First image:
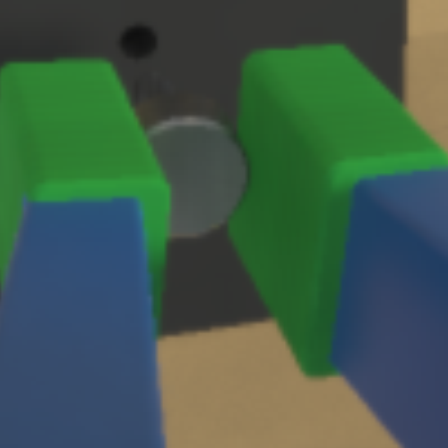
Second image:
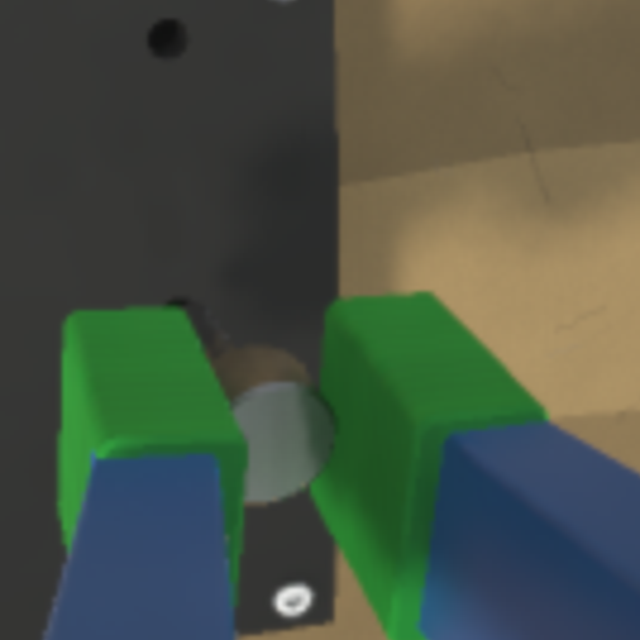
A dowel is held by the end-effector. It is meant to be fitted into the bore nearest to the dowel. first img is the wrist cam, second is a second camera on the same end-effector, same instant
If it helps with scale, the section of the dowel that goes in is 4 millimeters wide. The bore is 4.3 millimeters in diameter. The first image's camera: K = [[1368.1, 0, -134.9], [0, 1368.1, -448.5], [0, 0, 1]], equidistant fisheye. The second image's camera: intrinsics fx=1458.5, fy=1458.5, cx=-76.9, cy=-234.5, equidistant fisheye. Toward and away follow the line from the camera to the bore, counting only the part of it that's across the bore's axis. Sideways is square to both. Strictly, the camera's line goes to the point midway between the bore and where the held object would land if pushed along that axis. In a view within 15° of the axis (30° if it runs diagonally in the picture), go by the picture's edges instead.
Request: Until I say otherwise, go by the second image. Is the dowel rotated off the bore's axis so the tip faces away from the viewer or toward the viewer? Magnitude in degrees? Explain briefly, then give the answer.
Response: If it were straight, the dowel would be seen about 24° from end-on
It's seen about 30° from end-on
Its back end leans 30 - 24 = 6° away from the viewer, so its tip points toward the viewer
Answer: 6 degrees toward

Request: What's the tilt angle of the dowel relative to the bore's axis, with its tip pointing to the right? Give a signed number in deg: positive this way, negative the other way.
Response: -3

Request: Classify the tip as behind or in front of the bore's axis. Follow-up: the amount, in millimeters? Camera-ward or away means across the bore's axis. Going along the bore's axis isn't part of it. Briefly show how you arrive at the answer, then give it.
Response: The second image: tip at (191, 318), bore at (180, 316)
The first image: tip at (151, 87), bore at (138, 42)
Let g be the gap along the axis, d the offset away from the second image's camera, and s the offset to the right in the second image
s ≈ 1.0 mm
In the second image it looks 0.7 mm out along the axis: 0.4 g + 0.91 d - 0.01 s = 0.7
In the first image it looks 5.1 mm out along the axis: 0.4 g - 0.92 d - 0.06 s = 5.1
Solving: g = 7.3 mm, d = -2.4 mm
Answer: 2.4 mm in front
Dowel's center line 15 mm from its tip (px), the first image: (168, 134)
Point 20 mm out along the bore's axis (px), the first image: (175, 109)
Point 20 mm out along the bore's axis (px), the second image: (215, 391)
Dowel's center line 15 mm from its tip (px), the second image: (232, 384)
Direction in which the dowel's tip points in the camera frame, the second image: [-0.09, -0.06, 0.99]
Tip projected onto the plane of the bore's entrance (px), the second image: (179, 294)
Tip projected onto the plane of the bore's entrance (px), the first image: (138, 63)
